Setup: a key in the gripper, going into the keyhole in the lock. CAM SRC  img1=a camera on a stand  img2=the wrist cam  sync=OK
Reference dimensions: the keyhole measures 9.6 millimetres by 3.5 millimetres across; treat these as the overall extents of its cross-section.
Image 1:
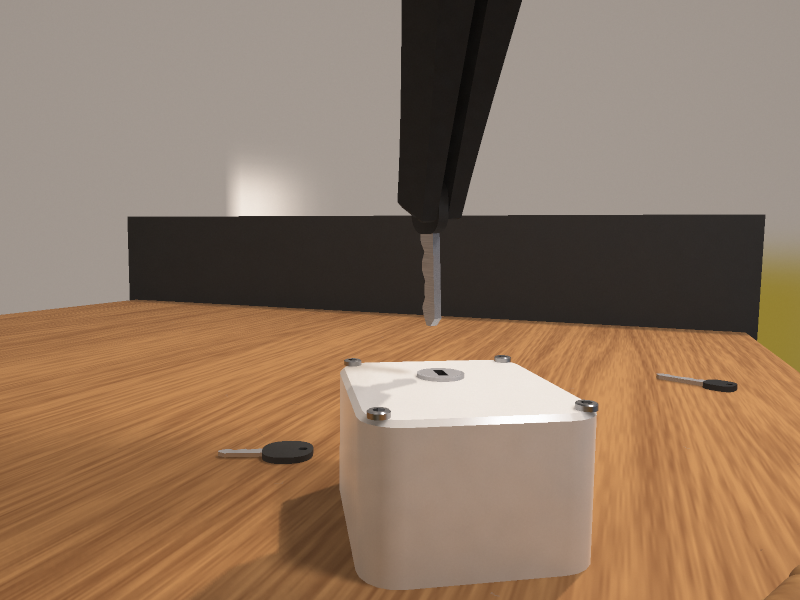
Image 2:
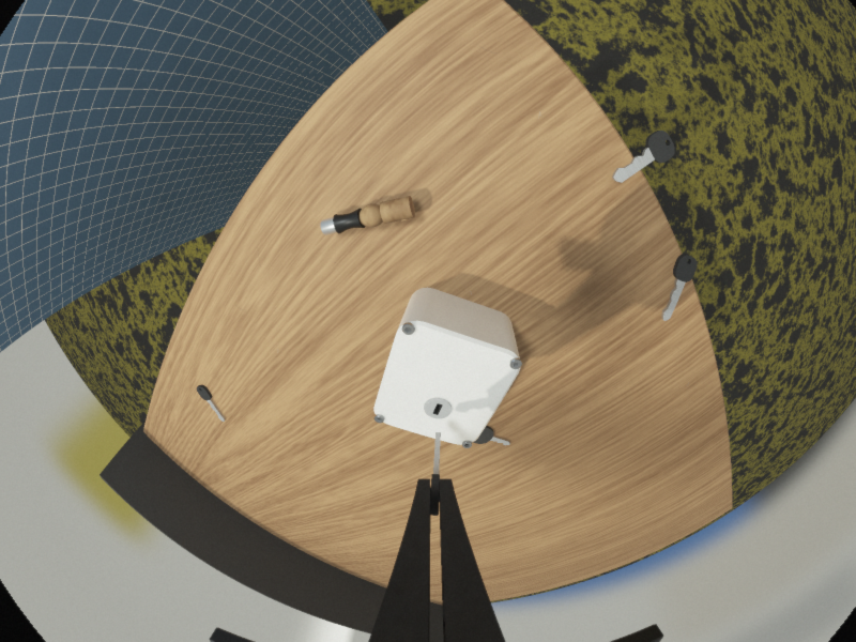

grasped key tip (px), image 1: [431, 325]
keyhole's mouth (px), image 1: [440, 372]
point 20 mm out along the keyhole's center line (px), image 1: [441, 317]
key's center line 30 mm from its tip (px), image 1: [429, 241]
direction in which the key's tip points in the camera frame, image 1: [0.03, 0.99, 0.13]
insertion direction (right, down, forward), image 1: [-0.01, 1.00, 0.09]
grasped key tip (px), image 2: [438, 433]
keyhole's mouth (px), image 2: [437, 409]
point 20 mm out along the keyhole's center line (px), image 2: [434, 433]
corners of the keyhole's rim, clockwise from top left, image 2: [437, 403], [442, 404], [437, 415], [432, 413]
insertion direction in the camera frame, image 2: [0.09, -0.44, 0.90]
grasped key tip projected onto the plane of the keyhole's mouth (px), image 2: [440, 413]
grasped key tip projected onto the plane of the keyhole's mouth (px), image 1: [430, 371]
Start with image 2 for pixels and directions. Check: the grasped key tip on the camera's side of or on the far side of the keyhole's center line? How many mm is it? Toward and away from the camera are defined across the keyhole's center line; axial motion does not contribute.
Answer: far side, 3 mm
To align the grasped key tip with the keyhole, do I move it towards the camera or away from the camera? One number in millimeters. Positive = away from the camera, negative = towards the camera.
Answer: -3
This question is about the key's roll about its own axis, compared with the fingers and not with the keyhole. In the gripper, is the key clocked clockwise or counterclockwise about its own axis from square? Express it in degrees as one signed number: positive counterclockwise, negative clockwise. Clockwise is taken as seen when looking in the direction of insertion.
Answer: 0
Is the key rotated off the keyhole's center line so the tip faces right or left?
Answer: left
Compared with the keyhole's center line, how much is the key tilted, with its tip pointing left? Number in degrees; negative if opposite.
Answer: 3
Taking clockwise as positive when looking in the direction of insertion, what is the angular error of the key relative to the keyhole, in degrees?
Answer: -18°
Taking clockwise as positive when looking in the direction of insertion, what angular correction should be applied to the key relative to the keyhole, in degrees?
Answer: 18°
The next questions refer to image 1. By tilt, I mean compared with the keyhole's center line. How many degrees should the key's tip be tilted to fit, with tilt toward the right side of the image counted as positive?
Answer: -2°
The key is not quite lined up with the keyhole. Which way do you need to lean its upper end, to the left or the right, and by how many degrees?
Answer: To the right, 2°
